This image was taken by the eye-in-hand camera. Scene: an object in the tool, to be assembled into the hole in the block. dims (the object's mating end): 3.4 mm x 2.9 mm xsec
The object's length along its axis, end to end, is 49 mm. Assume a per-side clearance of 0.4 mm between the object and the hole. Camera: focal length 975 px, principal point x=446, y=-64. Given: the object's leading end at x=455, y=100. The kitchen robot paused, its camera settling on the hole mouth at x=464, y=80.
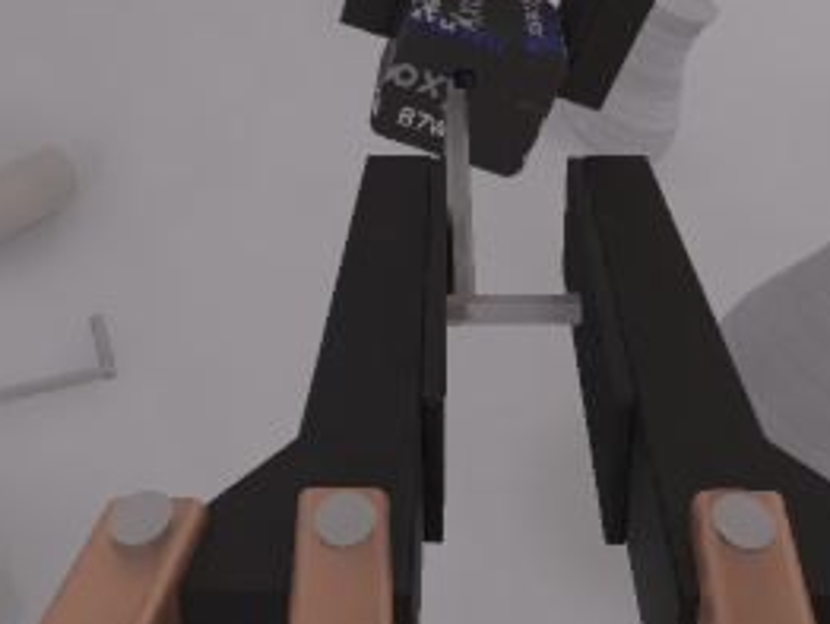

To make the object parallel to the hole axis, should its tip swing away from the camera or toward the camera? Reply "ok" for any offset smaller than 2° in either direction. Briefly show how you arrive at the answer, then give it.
Tip at x=455, y=100
30 mm back along its center line: x=459, y=217
If it were straight, that would be at x=453, y=215
The difference has a component of 1.6 px away from the camera
At about 6.45 px/mm, that's 1.6 / 6.45 = 0.2 mm
Its back end leans asin(0.2 / 30) = 0° that way
=> ok
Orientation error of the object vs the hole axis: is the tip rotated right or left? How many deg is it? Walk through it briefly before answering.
Tip at x=455, y=100
30 mm back along its center line: x=459, y=217
If it were straight, that would be at x=453, y=215
The difference has a component of 5.3 px right
At about 7.67 px/mm, that's 5.3 / 7.67 = 0.7 mm
Its back end leans asin(0.7 / 30) = 1° that way, so its tip points left
=> Left, 1°
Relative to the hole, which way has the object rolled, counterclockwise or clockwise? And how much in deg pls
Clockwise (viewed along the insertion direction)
Hard to tell from this view: somewhere between 2° clockwise and 40° counterclockwise. A closer look or another angle would help.
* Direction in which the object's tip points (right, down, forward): [-0.01, -0.35, 0.94]
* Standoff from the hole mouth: 8.7 mm
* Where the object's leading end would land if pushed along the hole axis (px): x=456, y=74
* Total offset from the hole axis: 1.7 mm
